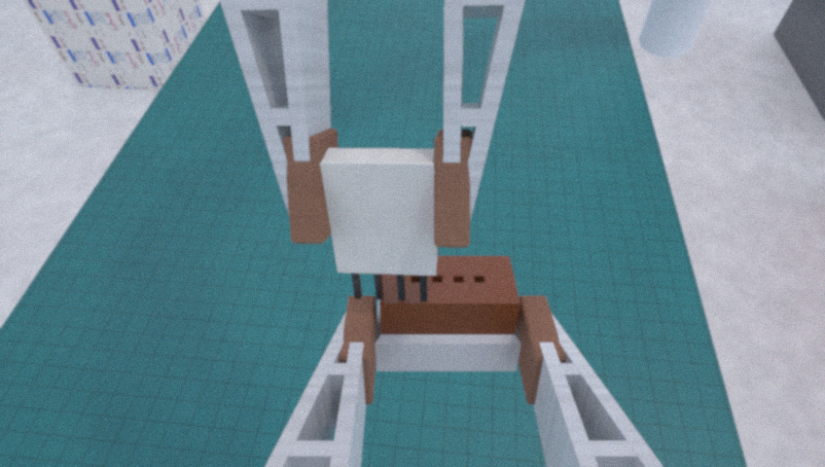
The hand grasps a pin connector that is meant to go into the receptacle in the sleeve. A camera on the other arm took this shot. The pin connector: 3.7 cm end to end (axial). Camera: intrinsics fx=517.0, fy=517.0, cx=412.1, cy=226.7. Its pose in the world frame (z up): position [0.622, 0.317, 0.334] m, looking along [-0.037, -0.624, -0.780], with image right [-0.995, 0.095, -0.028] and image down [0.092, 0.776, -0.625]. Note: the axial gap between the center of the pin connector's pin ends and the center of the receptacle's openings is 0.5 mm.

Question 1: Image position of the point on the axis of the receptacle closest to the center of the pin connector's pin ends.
(448, 276)

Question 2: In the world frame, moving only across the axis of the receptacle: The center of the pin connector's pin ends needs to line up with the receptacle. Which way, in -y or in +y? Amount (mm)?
6 mm -y

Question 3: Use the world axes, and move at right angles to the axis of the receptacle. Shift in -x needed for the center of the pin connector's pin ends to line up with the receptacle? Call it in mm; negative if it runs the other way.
14

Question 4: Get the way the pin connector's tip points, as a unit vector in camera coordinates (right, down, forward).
[0.04, 0.81, 0.58]

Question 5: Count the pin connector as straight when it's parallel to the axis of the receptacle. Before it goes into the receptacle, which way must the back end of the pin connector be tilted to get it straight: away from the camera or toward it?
The back end must be tilted 2° toward the camera.

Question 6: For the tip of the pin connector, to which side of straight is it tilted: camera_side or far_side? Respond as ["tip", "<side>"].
["tip", "camera_side"]

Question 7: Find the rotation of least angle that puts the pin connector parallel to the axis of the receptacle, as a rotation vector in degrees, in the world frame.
[-2, -2, -1]

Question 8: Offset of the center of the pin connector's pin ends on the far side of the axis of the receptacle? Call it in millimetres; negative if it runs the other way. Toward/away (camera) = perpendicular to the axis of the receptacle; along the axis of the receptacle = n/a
-7

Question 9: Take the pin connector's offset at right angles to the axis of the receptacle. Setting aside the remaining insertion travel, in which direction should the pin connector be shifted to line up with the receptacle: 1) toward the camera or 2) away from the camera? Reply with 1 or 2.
2

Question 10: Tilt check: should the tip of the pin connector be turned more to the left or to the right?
left

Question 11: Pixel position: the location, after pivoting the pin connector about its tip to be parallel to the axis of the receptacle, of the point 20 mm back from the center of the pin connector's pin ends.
(388, 228)

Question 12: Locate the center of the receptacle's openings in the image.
(447, 278)

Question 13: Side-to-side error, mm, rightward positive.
-13 mm

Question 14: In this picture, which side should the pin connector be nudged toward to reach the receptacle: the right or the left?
It should be nudged toward the right.

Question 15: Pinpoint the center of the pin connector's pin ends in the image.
(391, 297)

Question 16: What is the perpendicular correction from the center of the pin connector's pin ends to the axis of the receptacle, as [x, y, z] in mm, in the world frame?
[-14.1, -5.6, -2.2]

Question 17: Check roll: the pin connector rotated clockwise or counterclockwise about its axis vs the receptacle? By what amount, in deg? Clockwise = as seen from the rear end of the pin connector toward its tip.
5° clockwise

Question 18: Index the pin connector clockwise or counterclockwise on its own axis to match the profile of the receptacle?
counterclockwise

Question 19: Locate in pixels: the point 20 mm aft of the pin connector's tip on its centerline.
(384, 227)

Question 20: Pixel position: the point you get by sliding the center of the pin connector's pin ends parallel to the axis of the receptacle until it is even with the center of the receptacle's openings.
(391, 299)
